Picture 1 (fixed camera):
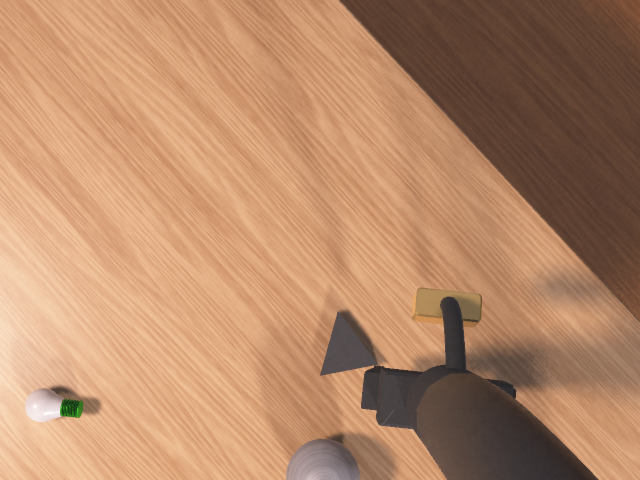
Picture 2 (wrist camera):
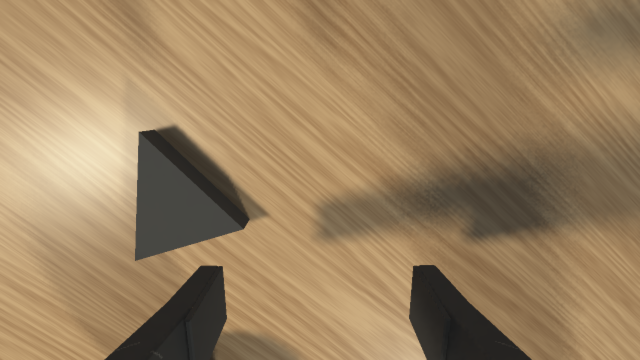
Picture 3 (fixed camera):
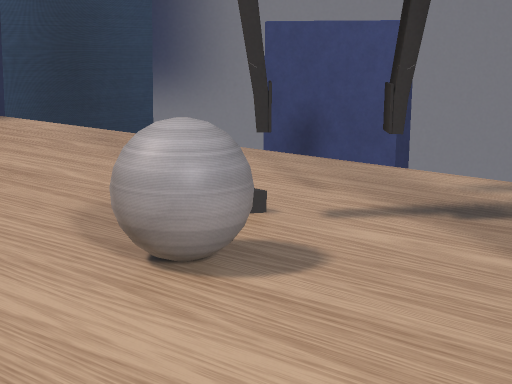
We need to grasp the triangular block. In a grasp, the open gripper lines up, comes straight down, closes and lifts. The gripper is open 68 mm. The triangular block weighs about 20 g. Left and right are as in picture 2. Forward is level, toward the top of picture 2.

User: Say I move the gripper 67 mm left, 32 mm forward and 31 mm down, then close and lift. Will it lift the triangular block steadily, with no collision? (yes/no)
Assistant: no

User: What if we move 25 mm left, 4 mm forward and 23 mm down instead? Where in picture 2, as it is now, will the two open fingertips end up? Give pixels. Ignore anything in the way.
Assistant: (182, 252) and (338, 252)

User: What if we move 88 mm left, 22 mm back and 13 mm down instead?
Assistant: (30, 321) and (191, 320)

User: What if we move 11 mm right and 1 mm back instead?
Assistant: (255, 294) and (440, 294)
